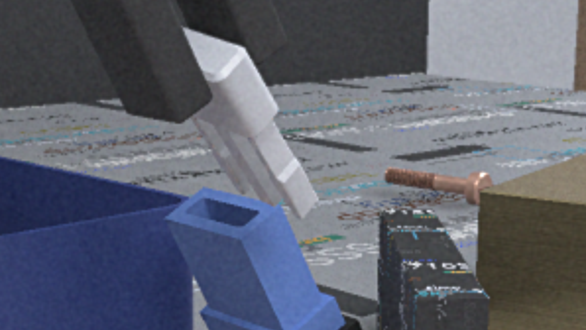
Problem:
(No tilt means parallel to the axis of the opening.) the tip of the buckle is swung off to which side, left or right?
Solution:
right
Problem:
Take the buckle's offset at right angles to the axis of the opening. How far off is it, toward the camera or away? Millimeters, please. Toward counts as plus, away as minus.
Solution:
+23.9 mm
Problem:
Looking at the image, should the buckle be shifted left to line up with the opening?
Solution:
Yes
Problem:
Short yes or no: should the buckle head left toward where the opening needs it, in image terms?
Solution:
Yes
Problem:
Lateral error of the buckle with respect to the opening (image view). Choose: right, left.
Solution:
Right
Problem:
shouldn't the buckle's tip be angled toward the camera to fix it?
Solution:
yes
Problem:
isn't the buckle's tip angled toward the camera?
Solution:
no
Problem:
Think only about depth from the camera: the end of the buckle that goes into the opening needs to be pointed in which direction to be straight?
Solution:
Toward the camera
